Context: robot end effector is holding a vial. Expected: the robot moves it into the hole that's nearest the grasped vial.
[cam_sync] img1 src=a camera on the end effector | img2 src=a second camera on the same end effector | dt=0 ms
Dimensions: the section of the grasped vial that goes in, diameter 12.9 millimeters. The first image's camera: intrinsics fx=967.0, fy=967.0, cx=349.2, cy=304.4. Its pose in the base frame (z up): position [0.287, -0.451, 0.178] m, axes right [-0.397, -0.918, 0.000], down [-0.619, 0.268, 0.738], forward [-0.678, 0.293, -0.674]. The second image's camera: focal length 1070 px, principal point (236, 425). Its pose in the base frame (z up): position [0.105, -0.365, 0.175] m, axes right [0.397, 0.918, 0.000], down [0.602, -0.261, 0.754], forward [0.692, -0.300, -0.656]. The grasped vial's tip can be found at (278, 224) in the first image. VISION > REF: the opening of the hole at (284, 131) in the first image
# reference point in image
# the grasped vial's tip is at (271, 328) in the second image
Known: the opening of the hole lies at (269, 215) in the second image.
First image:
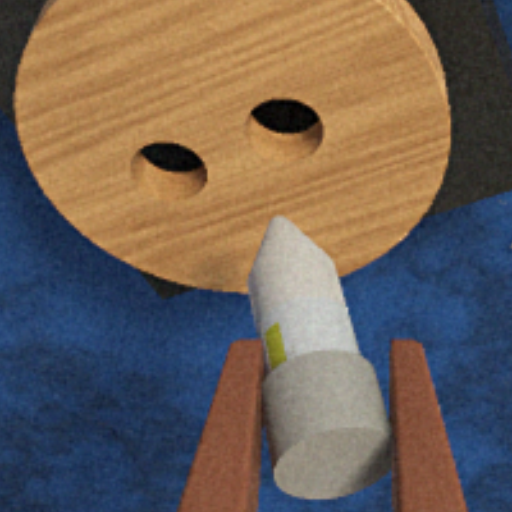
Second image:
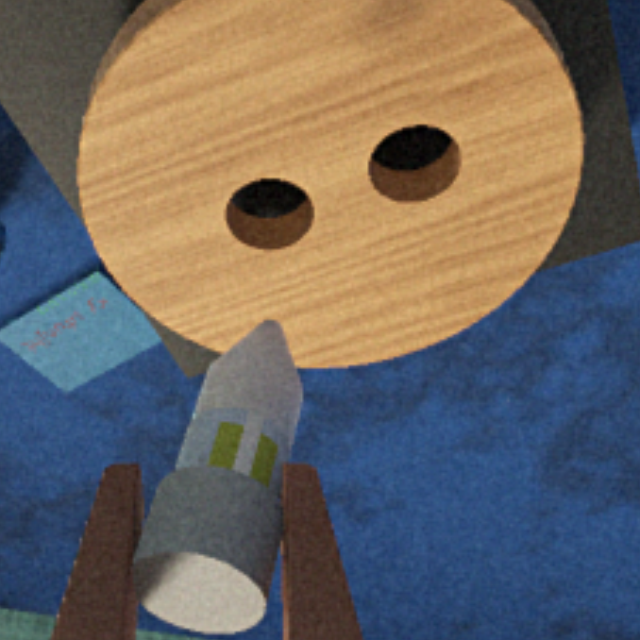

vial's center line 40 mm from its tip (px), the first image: (330, 441)
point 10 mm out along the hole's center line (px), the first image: (281, 169)
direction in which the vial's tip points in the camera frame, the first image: [-0.21, -0.73, 0.65]
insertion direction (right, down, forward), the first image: [0.00, -0.74, 0.67]
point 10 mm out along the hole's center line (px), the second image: (271, 258)
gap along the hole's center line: 24 mm
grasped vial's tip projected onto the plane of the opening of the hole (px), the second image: (267, 218)
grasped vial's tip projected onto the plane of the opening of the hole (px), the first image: (285, 127)

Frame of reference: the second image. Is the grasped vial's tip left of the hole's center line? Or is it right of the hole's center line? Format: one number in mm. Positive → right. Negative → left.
0

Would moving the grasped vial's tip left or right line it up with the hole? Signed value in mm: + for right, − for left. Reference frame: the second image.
0

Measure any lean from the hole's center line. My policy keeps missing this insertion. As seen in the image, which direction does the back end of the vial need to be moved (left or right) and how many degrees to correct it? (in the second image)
Right, 12 degrees

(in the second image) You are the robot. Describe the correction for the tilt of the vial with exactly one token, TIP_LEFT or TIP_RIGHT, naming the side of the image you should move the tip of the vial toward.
TIP_LEFT
